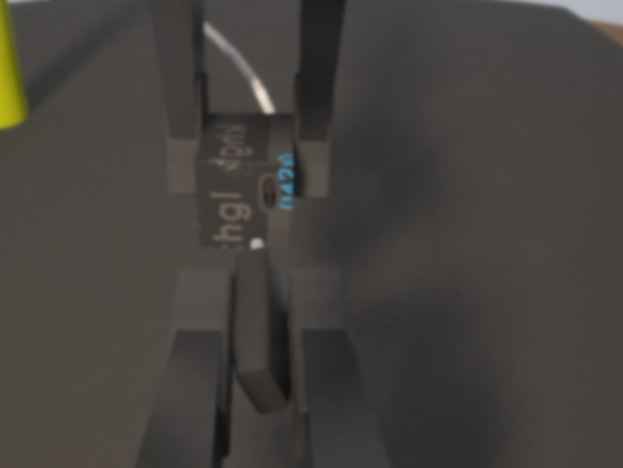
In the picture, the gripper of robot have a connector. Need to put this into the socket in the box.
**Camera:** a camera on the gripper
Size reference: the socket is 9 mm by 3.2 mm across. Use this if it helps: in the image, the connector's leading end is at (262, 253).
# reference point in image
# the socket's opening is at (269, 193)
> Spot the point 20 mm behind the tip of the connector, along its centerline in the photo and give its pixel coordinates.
(262, 322)
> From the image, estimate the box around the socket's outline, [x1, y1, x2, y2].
[263, 177, 276, 209]
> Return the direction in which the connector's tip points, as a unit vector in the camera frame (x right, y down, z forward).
[0.00, -0.57, 0.82]
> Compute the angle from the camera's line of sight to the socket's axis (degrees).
31.8
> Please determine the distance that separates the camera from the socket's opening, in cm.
13.3 cm
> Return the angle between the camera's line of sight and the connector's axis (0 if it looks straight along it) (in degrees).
38.1
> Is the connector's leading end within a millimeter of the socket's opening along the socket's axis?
No
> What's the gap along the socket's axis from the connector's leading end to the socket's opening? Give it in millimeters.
21.4 mm
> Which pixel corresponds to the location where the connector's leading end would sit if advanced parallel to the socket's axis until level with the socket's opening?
(266, 197)
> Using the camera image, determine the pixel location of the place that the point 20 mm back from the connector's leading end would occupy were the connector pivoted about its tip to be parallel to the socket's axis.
(256, 322)
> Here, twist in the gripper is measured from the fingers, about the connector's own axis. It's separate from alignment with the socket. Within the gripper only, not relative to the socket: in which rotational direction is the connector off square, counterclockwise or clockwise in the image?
Counterclockwise
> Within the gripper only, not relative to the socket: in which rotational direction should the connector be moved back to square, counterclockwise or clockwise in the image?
Clockwise
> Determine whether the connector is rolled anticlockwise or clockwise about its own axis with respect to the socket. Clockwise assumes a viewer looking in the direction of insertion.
Anticlockwise
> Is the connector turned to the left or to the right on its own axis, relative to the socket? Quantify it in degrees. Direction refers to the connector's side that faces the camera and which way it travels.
19.6° left
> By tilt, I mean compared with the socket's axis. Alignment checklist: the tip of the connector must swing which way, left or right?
right
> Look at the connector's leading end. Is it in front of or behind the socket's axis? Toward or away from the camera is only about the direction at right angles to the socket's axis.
Behind
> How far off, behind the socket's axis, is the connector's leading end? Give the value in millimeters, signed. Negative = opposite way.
1.3
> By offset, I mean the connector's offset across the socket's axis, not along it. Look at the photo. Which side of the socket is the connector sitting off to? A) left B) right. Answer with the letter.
A
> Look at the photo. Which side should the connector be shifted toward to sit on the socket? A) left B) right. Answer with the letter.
B
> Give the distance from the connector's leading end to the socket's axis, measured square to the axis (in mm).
1.5
